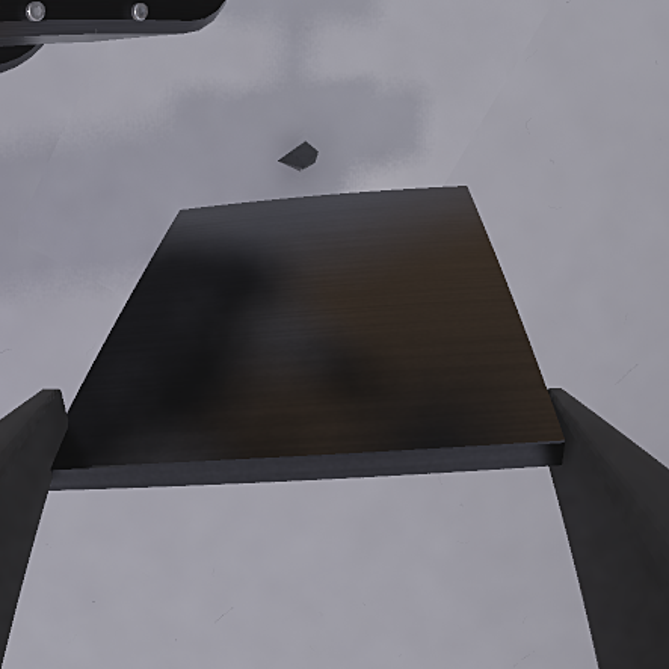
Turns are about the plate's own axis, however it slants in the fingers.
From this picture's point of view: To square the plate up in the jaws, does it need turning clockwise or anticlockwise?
Clockwise

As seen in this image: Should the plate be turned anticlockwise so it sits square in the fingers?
No

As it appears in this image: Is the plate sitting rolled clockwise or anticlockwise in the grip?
Anticlockwise
